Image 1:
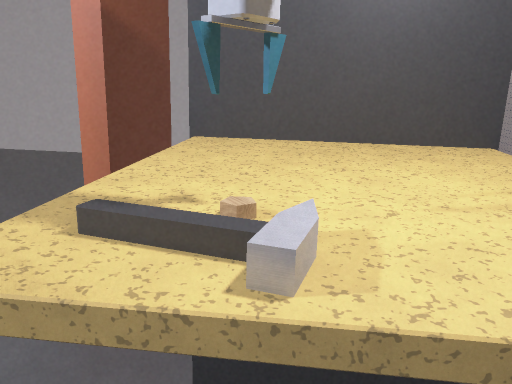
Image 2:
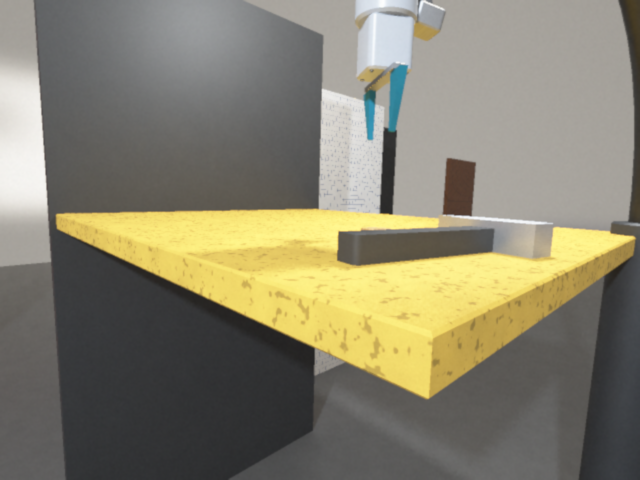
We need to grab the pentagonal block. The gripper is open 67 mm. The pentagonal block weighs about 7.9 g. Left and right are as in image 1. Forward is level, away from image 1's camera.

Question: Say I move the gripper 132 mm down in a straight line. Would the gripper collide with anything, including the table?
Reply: Yes.
